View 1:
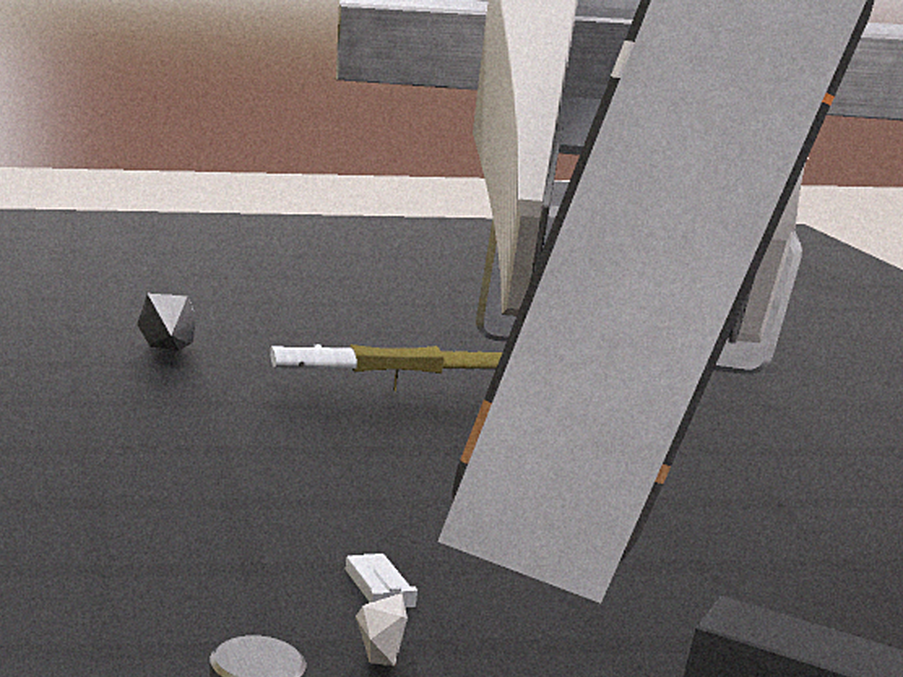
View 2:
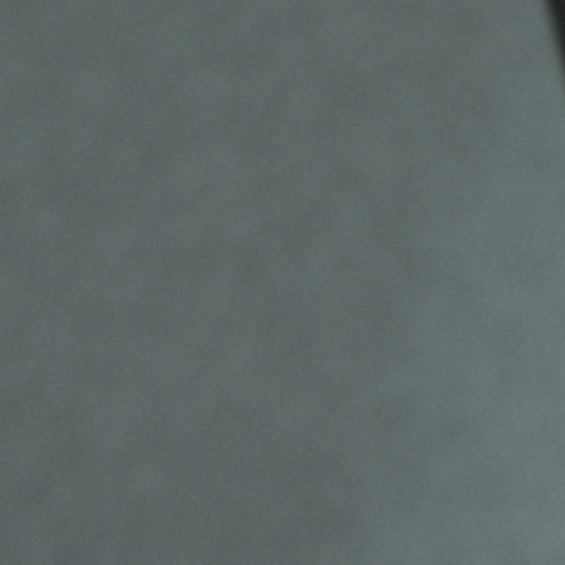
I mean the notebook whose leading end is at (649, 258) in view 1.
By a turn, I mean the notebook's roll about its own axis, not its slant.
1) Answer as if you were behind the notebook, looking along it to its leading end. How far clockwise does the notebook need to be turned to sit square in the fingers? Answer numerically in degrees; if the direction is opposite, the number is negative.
12
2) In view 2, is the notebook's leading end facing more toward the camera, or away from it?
away
